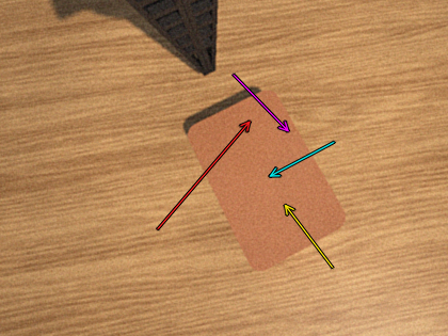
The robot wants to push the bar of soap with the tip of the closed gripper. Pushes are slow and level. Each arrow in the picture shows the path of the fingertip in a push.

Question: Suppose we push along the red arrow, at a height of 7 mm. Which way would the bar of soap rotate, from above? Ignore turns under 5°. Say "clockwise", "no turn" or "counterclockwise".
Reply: clockwise
